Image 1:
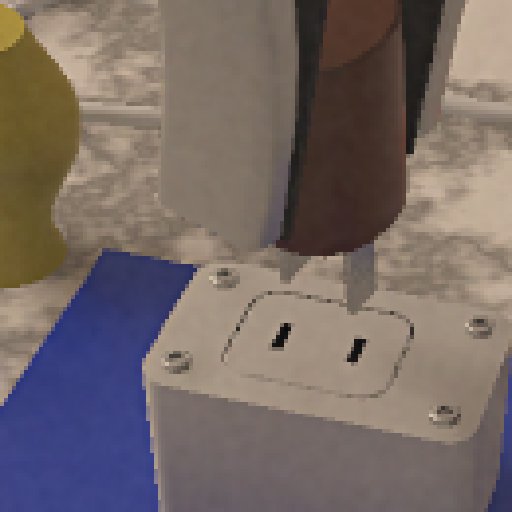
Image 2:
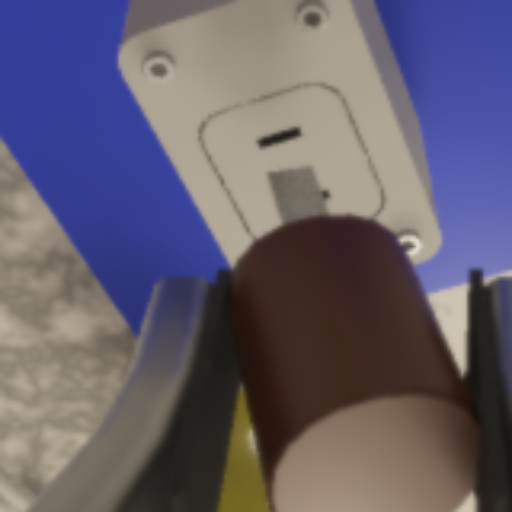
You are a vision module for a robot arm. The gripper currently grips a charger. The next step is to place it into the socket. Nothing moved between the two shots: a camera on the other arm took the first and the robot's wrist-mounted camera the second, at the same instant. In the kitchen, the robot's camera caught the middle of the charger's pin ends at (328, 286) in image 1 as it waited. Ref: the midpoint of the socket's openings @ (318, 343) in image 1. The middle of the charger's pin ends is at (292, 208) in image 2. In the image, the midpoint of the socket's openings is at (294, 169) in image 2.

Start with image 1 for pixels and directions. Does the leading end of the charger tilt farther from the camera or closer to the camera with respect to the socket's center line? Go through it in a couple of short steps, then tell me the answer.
If it were straight, the charger would be seen about 53° from end-on
It's seen about 44° from end-on
Its back end leans 53 - 44 = 9° closer to the camera, so its leading end points farther from the camera
So: farther

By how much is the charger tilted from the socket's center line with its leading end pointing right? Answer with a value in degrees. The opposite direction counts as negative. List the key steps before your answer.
Leading end at (328, 286)
30 mm back along its center line: (314, 133)
If it were straight, that would be at (327, 111)
The difference has a component of 13.2 px left
At about 7.09 px/mm, that's 13.2 / 7.09 = 1.9 mm
Its back end leans asin(1.9 / 30) = 4° that way, so its leading end points right
So: 4

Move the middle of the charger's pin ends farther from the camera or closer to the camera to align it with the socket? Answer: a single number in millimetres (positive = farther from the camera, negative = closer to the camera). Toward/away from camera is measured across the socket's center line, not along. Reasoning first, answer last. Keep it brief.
Image 1: leading end at (328, 286), socket at (318, 343)
Image 2: leading end at (292, 208), socket at (294, 169)
Let g be the gap along the axis, d the offset away from image 1's camera, and s the offset to the right in image 1
s ≈ 1.6 mm
In image 1 it looks 8.6 mm out along the axis: 0.78 g + 0.62 d = 8.6
In image 2 it looks -0.5 mm across the axis (right is positive): -0.8 d - 0.6 s = -0.5
Solving: g = 11.5 mm, d = -0.6 mm
So: 0.6

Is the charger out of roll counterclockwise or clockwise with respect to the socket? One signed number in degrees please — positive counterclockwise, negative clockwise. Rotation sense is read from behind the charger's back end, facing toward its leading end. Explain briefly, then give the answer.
Across its leading end, its midline runs from (291, 269) to (366, 304)
Matched to the socket, that would run from (285, 278) to (372, 294)
So it's rolled about 18° clockwise
So: -18
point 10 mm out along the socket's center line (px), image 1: (318, 292)
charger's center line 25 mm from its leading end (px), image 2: (329, 323)
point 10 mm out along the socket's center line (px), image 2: (296, 210)
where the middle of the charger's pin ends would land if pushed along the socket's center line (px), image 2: (290, 161)
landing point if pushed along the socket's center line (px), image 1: (329, 345)
